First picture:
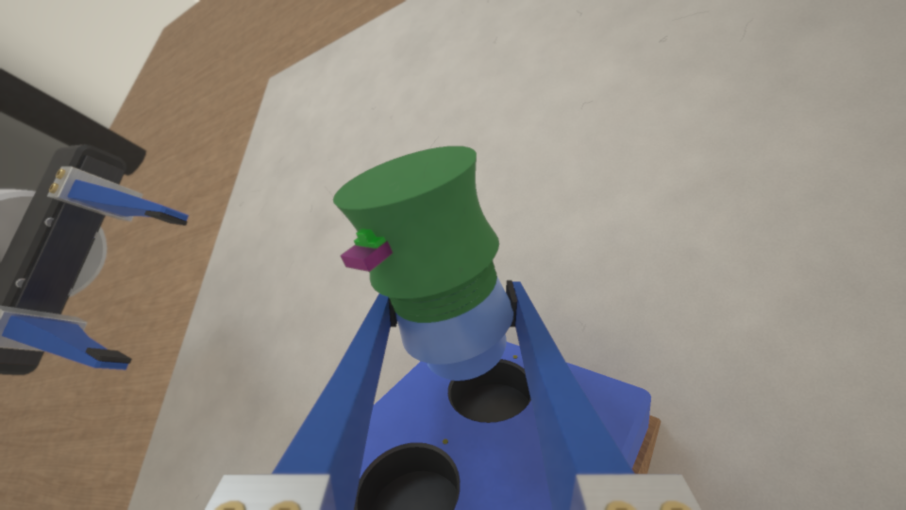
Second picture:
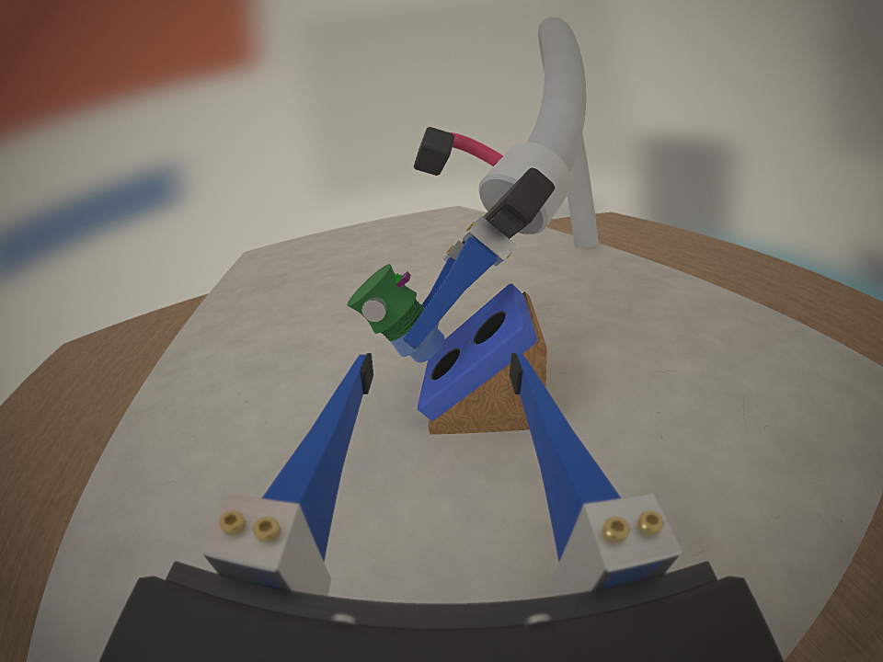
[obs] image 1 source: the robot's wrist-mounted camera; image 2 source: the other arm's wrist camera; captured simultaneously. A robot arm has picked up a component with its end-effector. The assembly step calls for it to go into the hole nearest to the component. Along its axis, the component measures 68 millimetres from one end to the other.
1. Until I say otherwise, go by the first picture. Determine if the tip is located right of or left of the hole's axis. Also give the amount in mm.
6.7 mm left
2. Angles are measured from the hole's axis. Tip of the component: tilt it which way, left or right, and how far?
8° to the left
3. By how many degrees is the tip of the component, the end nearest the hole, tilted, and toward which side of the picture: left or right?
8° to the right
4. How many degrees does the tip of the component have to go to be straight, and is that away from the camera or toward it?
2°, toward the camera
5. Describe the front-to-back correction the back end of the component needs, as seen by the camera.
Leaning away from the camera
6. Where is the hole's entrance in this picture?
[490, 387]
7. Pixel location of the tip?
[466, 349]
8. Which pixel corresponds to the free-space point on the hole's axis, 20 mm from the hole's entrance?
[484, 346]
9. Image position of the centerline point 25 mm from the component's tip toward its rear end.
[447, 294]
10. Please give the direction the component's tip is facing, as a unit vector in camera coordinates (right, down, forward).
[0.27, 0.84, 0.47]
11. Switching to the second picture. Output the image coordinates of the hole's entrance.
[445, 363]
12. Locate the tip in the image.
[430, 348]
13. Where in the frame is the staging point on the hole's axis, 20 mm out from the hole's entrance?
[426, 347]
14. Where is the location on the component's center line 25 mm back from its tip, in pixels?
[408, 326]
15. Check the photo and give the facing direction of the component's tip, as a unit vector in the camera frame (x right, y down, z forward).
[0.63, 0.68, 0.38]
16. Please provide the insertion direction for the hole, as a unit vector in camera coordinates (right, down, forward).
[0.71, 0.65, 0.26]
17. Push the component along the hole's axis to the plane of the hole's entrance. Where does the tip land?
[448, 364]
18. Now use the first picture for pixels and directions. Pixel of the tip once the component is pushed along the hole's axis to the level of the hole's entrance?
[472, 389]
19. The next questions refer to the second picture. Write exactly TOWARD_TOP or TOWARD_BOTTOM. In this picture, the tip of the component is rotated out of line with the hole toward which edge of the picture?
TOWARD_BOTTOM
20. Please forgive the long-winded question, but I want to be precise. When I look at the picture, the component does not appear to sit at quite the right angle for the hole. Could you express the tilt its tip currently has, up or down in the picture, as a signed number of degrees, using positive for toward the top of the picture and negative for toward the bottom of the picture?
-4°
